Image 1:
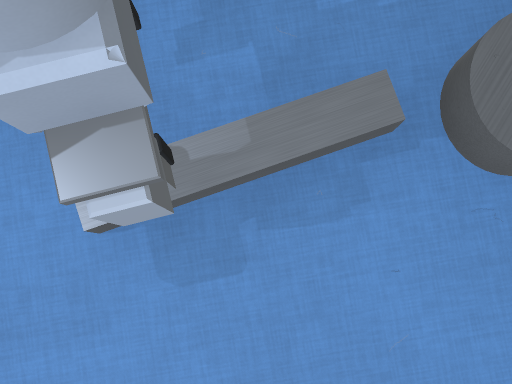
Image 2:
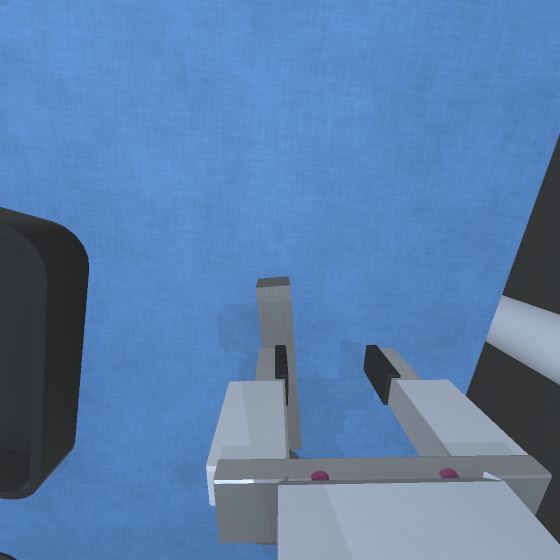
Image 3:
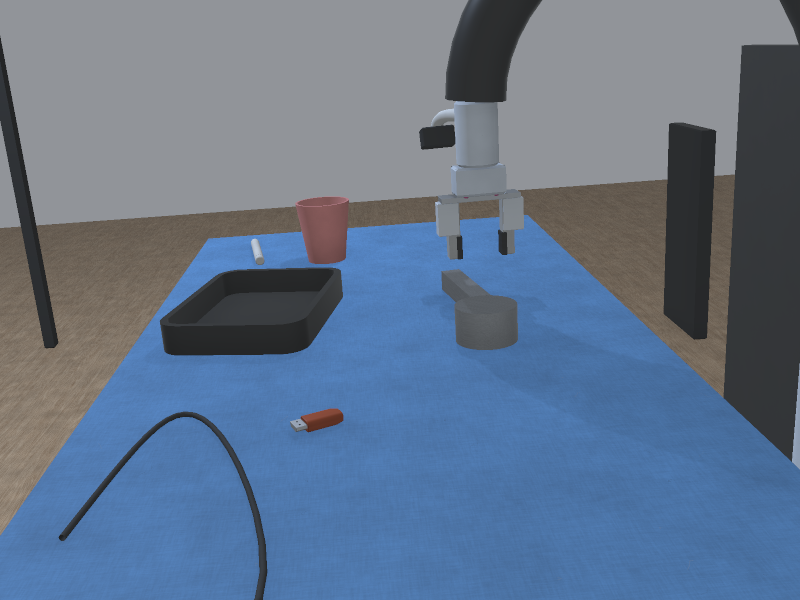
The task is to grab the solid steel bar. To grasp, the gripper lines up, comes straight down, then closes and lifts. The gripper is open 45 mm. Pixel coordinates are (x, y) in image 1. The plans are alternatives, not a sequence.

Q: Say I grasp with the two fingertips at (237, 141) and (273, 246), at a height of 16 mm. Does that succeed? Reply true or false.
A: false

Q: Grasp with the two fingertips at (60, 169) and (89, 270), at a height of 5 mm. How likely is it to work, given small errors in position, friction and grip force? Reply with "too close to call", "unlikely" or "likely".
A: too close to call

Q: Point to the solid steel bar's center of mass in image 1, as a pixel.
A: (238, 153)

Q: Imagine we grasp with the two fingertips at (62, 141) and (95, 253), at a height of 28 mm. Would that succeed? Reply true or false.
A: false

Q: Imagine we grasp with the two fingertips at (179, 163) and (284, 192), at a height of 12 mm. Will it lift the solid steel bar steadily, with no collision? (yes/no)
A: no
